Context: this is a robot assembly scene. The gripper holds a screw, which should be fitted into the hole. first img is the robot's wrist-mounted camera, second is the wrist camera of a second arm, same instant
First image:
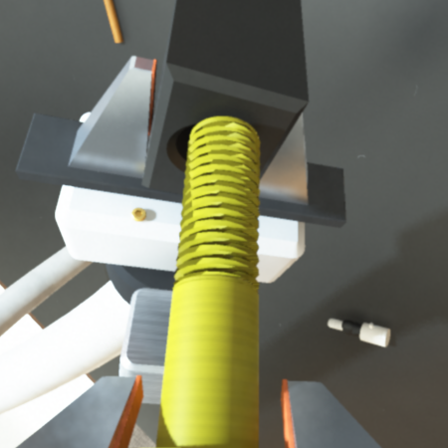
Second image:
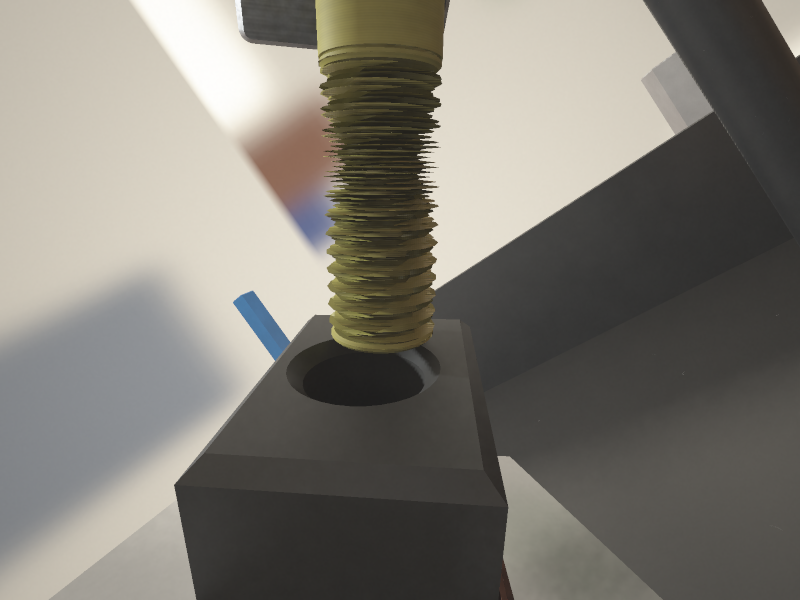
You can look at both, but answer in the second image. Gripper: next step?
Shift the screw 2.7 mm to the left and 7.4 mm nearer to the camera. Then slide it straight in.
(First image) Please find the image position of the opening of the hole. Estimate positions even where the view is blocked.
(209, 153)
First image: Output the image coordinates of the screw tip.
(224, 139)
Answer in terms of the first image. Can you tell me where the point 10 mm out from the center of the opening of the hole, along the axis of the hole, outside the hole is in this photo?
(207, 187)
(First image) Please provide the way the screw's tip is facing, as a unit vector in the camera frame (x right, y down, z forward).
[0.03, -0.87, 0.49]
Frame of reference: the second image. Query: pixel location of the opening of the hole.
(364, 364)
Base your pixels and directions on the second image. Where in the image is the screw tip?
(382, 333)
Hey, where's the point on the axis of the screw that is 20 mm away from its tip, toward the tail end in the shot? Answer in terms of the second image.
(381, 198)
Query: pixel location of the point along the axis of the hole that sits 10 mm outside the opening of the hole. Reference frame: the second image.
(362, 294)
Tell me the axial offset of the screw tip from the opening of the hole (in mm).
1.6
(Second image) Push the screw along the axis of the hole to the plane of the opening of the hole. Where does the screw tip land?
(382, 342)
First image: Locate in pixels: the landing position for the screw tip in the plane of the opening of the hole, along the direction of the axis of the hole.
(225, 134)
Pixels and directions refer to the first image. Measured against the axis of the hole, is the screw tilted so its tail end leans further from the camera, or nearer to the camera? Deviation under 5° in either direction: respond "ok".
ok
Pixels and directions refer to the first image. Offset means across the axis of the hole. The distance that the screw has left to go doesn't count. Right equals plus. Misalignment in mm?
3.2 mm
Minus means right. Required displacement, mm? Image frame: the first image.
3.2 mm
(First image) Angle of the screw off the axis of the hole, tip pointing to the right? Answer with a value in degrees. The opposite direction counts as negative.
0
